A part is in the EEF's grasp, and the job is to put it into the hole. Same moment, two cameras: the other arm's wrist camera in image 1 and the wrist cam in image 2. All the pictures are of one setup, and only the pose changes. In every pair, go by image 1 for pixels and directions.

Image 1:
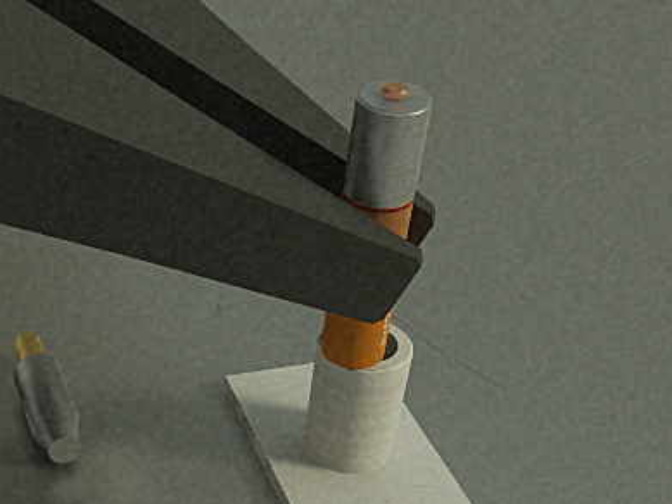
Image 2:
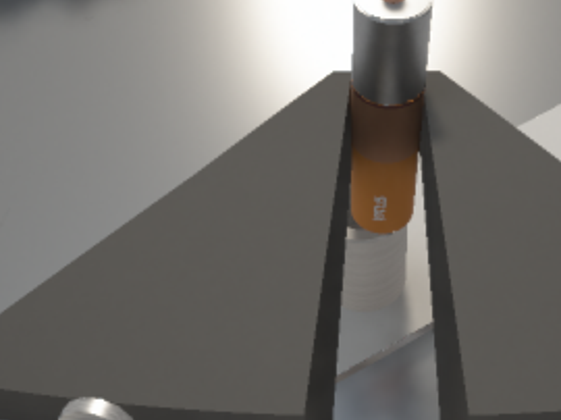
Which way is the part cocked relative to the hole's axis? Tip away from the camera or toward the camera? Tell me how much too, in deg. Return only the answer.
2° away
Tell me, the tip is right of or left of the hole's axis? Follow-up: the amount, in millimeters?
2 mm left
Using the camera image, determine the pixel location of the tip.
(352, 351)

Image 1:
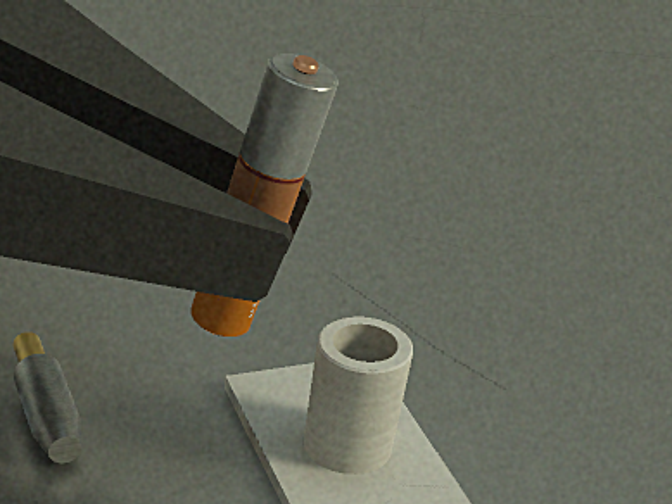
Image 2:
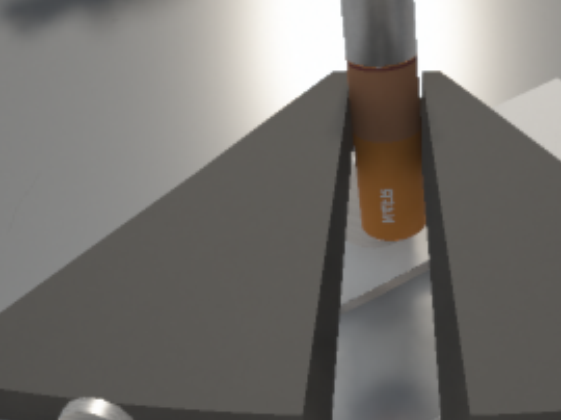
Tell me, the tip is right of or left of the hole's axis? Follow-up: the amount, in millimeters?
25 mm left
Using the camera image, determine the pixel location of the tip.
(219, 319)

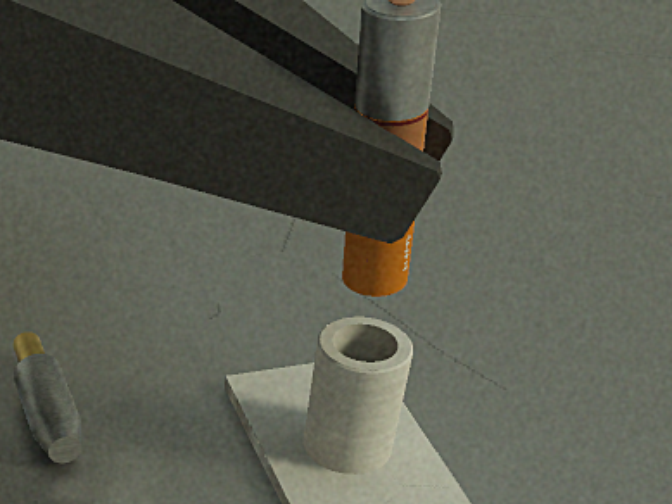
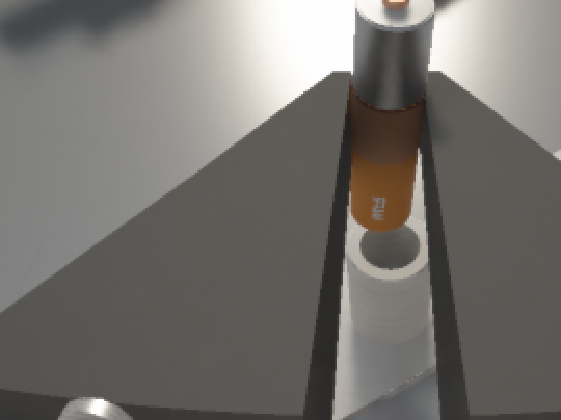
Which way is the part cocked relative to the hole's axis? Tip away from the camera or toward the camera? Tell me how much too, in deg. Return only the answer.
3° away
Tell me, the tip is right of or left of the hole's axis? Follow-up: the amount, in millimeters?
0 mm
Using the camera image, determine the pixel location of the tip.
(374, 279)

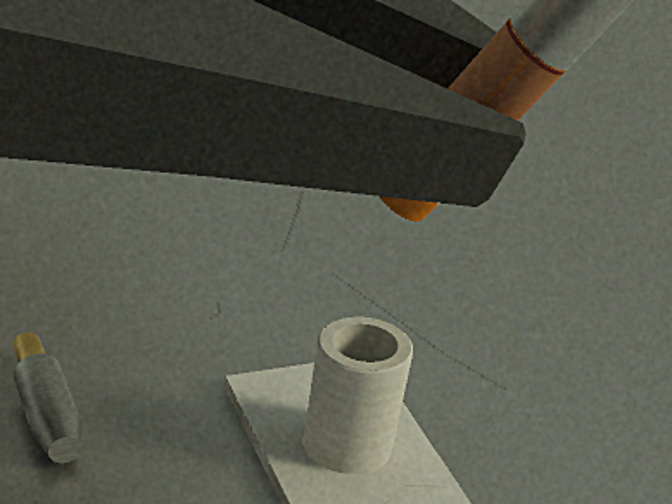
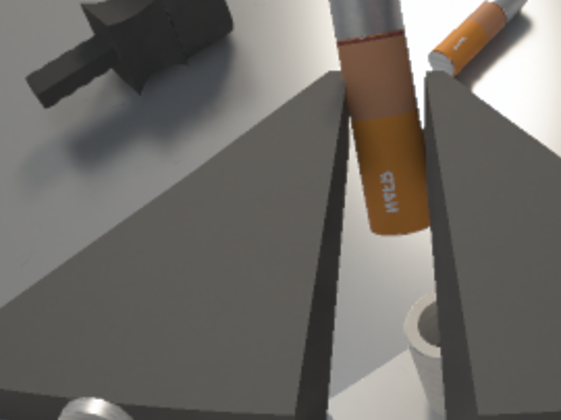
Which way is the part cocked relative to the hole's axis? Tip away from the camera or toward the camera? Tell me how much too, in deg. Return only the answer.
3° away
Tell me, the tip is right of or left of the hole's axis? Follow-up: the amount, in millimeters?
1 mm right
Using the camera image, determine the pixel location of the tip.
(398, 197)
